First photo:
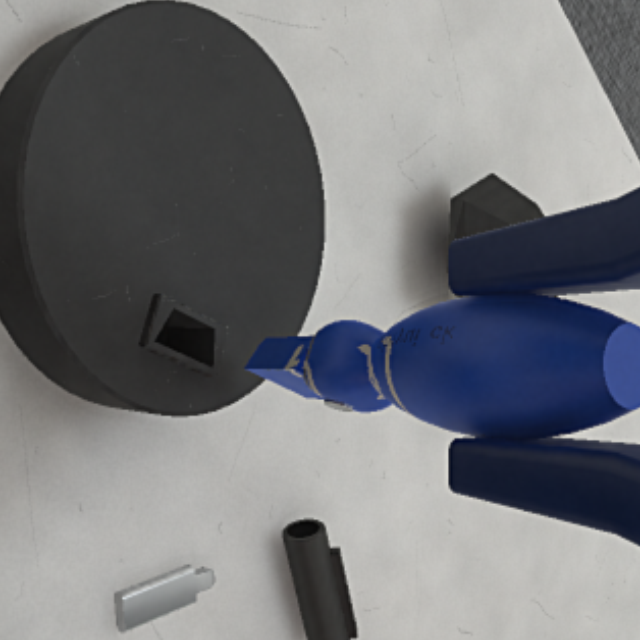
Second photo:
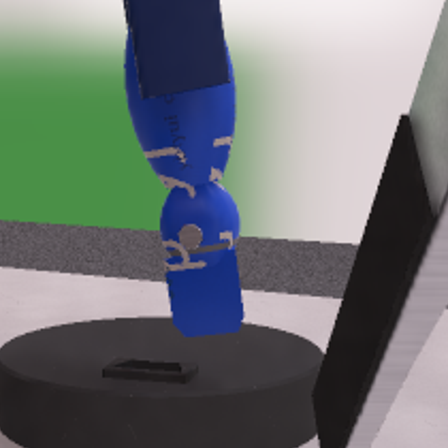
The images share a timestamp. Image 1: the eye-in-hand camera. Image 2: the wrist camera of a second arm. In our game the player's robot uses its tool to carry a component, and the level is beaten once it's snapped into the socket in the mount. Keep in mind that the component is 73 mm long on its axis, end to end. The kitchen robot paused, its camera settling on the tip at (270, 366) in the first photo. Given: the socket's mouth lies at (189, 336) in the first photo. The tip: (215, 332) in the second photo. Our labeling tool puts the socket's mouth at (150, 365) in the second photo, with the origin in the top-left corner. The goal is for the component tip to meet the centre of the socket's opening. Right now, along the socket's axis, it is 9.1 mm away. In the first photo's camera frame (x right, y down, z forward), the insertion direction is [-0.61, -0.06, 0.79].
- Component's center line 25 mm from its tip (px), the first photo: (359, 366)
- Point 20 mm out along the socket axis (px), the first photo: (263, 340)
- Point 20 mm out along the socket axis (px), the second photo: (151, 280)
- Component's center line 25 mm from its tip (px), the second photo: (199, 221)
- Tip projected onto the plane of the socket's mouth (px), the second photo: (214, 370)
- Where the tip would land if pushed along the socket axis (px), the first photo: (239, 364)
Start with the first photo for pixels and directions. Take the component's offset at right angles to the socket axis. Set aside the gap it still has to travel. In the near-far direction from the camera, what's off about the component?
It's too far from the camera.
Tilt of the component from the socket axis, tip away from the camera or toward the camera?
Away
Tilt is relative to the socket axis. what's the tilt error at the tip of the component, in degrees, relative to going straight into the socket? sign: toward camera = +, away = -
-9.5°
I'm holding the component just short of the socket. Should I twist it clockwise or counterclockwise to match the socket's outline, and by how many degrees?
Counterclockwise, 2.9 degrees.
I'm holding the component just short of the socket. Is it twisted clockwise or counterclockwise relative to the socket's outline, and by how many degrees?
Clockwise, 2.9 degrees.
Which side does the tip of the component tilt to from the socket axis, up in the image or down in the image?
Down
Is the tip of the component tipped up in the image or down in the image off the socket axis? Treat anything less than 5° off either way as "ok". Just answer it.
ok
